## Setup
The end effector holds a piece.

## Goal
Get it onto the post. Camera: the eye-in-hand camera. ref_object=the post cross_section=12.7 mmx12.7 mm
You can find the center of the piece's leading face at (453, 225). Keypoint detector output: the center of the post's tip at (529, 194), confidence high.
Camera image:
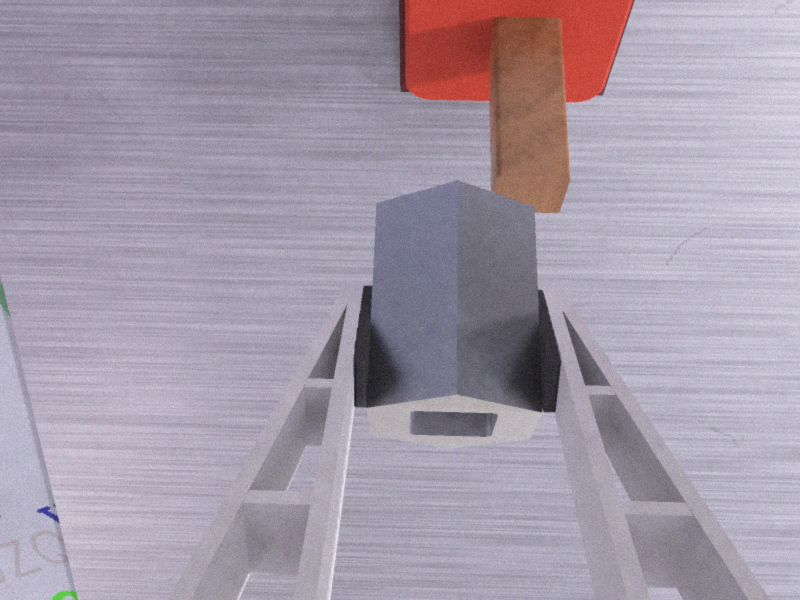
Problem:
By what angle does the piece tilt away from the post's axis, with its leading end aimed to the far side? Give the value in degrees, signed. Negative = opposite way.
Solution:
1
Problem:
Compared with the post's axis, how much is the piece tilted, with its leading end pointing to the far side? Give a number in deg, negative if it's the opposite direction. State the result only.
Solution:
1
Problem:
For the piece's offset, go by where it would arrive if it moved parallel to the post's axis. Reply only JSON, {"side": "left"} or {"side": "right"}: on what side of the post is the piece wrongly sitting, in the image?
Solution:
{"side": "left"}
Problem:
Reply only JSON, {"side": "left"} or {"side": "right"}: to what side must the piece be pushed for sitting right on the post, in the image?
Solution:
{"side": "right"}
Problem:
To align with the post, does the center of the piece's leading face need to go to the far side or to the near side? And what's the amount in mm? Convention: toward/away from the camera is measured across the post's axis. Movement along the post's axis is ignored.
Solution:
6 mm to the far side
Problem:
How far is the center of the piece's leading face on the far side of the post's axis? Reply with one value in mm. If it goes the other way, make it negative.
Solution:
-6
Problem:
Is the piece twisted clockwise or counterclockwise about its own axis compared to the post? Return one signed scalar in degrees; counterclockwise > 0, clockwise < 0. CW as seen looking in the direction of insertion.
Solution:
0
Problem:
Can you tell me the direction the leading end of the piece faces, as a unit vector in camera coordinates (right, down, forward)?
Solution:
[0.03, -0.91, 0.41]
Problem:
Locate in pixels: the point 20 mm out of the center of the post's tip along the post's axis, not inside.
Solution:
(533, 297)
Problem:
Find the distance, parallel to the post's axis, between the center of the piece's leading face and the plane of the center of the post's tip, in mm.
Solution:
9 mm
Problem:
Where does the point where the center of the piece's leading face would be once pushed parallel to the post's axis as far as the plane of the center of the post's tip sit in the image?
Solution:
(453, 180)
